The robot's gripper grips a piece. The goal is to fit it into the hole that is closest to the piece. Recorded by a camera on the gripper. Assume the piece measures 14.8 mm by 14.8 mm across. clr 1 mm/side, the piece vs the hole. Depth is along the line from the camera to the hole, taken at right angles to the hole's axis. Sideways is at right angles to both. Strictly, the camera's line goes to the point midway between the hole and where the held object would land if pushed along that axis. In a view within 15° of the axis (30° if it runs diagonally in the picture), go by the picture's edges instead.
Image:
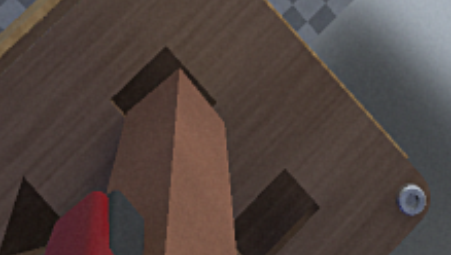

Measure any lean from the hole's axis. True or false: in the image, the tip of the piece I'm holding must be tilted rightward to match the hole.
False

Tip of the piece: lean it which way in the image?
Left

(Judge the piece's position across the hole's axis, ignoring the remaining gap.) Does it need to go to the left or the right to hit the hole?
left

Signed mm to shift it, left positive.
1.1 mm

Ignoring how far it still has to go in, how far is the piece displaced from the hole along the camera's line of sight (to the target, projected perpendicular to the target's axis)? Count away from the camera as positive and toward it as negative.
+2.4 mm
